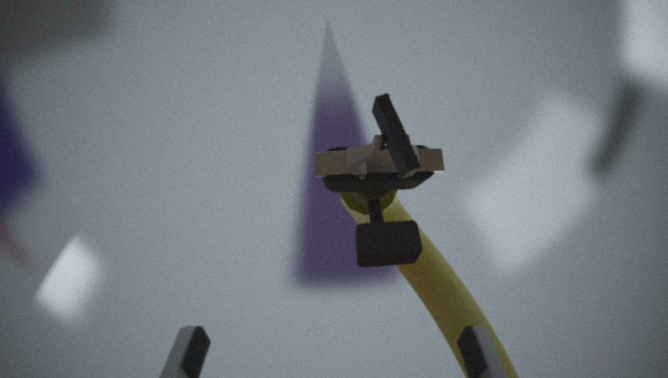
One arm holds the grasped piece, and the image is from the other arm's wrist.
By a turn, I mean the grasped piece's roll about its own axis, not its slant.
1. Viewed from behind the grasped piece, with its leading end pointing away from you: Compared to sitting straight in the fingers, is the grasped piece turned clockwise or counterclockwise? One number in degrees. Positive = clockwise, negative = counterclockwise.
17

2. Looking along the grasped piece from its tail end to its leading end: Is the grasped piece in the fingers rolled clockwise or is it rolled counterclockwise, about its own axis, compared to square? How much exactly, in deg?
Clockwise, 17°

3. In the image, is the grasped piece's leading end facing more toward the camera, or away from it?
Toward

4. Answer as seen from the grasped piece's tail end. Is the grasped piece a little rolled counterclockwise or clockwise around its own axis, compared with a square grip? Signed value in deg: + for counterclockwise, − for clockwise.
-17

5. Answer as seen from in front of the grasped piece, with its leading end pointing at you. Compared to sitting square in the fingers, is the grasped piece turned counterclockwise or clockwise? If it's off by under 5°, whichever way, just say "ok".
Counterclockwise
